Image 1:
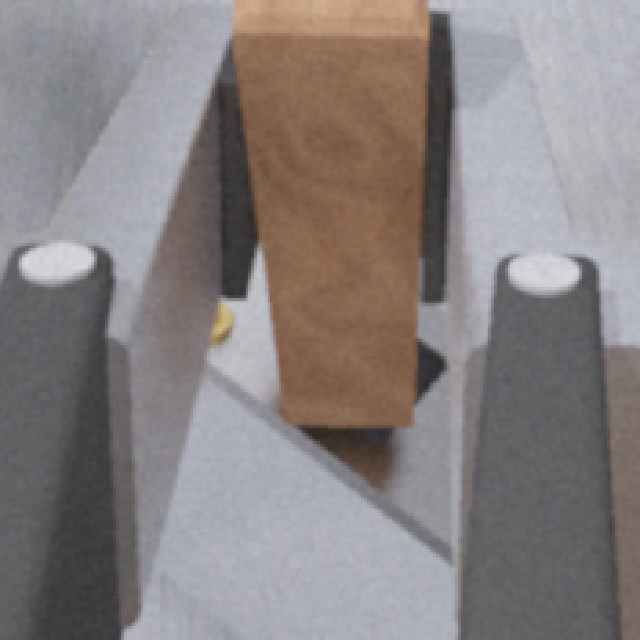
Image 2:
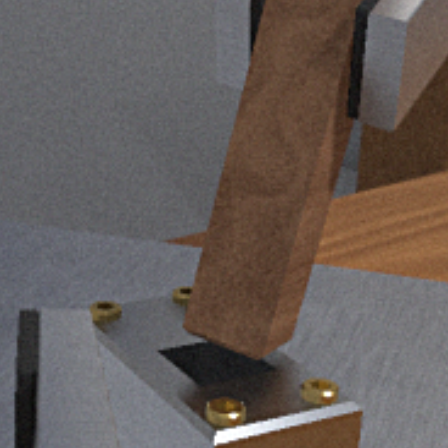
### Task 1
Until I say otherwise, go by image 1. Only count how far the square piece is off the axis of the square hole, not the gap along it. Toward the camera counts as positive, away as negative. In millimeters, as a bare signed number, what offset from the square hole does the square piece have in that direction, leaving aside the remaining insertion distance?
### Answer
3.5
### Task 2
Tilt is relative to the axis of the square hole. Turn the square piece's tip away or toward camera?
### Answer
toward
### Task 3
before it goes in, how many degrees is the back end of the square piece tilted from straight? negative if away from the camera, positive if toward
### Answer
+11°
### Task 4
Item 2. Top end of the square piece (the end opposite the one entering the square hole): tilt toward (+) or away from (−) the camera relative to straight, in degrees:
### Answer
11°
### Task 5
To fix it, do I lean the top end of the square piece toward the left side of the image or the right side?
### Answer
Right side
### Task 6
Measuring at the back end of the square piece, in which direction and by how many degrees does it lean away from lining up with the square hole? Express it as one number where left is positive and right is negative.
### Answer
+6°
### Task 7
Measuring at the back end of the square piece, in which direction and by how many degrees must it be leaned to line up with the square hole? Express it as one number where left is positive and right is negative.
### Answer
-6°
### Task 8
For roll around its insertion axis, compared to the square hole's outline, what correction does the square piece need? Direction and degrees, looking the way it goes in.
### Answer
Clockwise 36°
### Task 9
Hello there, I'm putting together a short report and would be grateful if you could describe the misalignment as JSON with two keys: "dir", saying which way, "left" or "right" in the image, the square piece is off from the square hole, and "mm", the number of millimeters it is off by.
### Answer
{"dir": "left", "mm": 2.1}
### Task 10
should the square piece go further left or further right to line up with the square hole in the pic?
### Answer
further right
